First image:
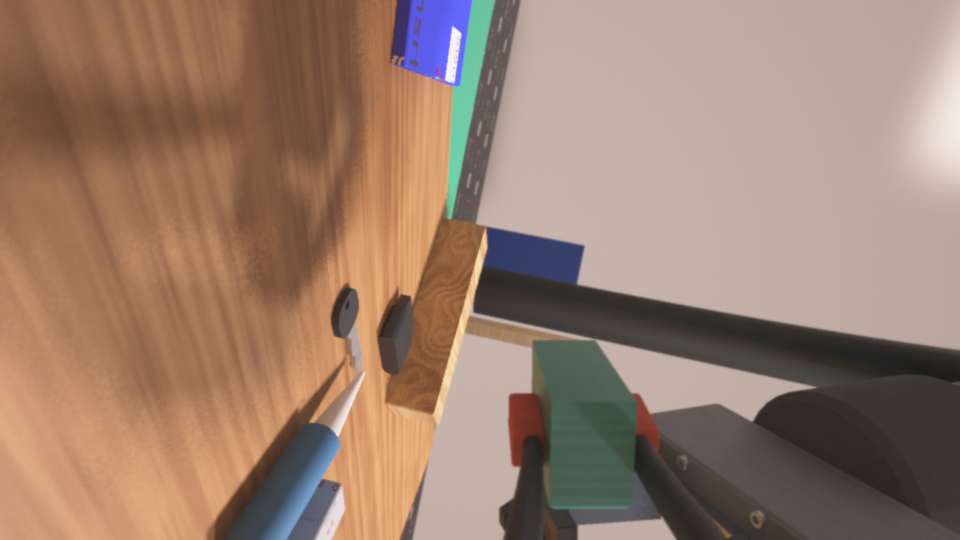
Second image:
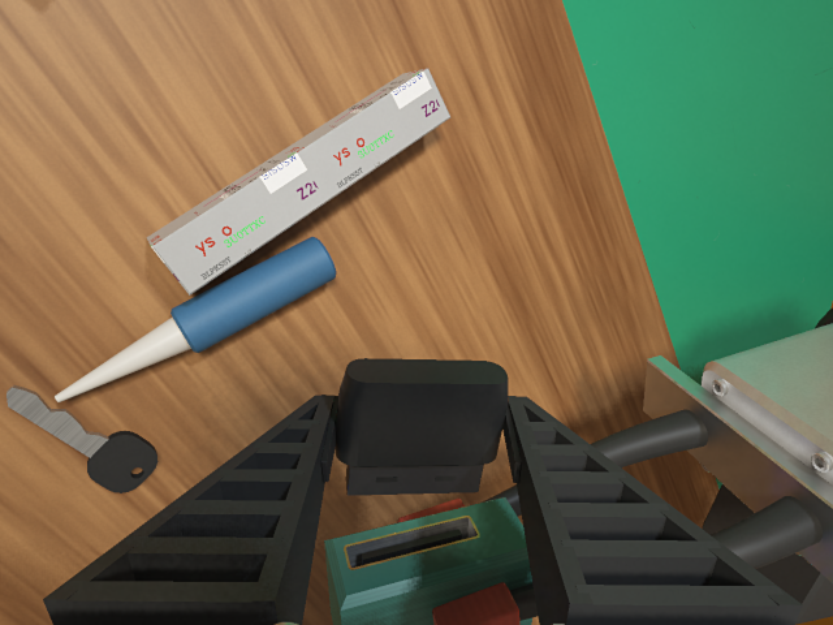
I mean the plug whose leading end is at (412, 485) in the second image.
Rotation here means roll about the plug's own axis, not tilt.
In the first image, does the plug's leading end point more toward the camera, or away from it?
toward

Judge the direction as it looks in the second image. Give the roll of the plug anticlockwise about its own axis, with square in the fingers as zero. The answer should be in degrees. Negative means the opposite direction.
9.3

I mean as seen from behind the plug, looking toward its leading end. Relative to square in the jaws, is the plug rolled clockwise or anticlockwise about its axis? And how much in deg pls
9.3° anticlockwise
